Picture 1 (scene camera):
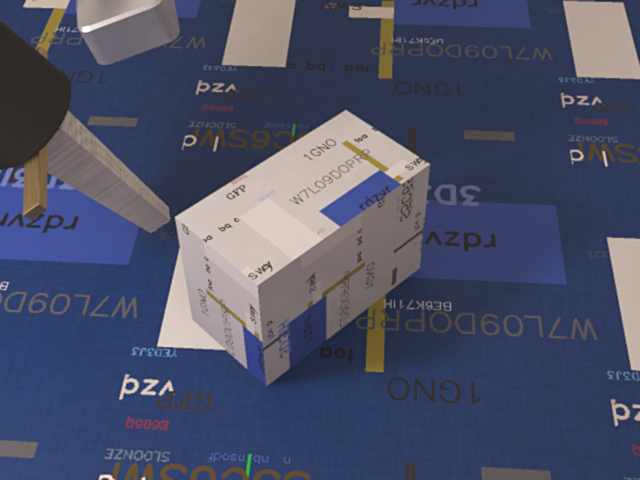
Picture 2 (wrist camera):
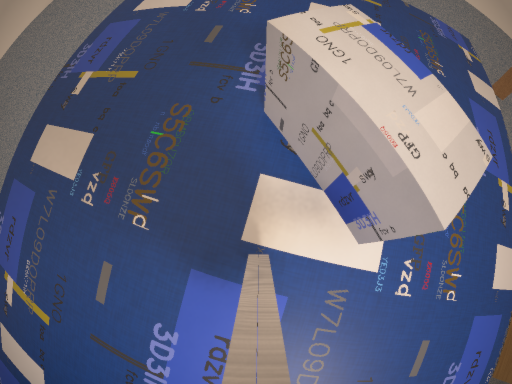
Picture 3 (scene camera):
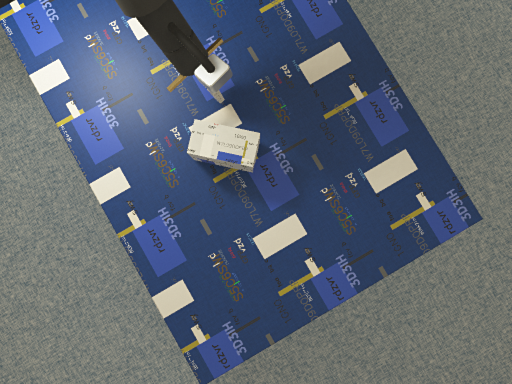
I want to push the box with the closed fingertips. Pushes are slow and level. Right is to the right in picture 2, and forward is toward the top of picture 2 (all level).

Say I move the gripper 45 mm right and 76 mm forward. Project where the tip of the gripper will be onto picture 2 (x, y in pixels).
[326, 141]

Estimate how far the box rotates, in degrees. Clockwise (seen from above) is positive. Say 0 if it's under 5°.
20
